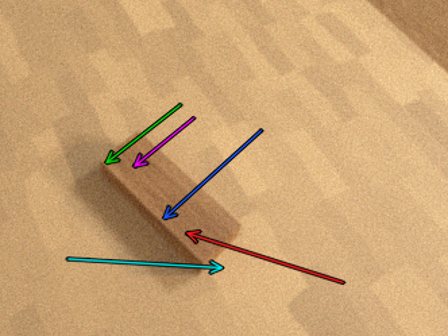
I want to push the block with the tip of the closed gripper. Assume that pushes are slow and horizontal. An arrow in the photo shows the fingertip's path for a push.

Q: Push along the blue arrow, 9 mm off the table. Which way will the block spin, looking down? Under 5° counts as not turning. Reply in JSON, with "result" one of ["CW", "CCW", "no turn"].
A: {"result": "CW"}
